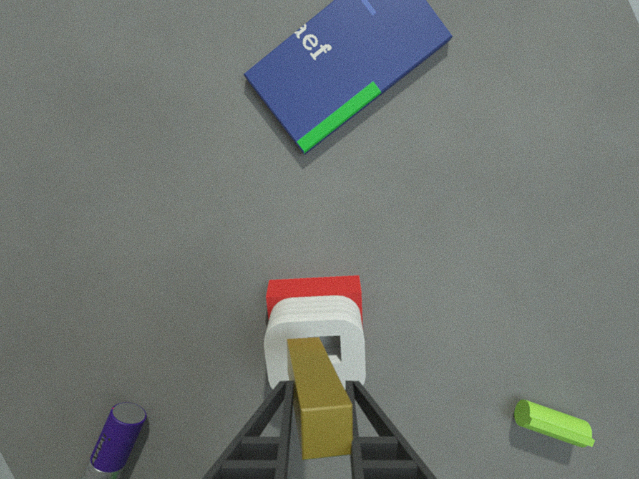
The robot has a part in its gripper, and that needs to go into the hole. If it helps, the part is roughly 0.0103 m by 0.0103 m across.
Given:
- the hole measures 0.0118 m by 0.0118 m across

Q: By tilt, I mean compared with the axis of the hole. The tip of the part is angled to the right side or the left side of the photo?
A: It is angled to the left side.
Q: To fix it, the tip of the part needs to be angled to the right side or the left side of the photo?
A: It needs to be angled to the right side.
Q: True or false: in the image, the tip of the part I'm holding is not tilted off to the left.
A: False
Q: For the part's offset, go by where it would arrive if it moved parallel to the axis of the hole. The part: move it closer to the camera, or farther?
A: Farther
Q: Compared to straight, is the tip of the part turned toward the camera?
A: No
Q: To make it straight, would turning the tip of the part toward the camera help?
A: Yes
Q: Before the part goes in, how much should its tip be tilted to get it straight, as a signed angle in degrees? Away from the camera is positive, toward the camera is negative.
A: -18°
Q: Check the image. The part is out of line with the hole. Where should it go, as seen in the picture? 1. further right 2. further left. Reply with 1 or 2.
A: 1
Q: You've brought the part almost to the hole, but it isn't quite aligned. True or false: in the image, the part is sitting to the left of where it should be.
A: True
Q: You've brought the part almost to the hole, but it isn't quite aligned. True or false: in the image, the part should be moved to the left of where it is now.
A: False
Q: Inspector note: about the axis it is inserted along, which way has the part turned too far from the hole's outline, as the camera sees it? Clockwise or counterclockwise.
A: clockwise
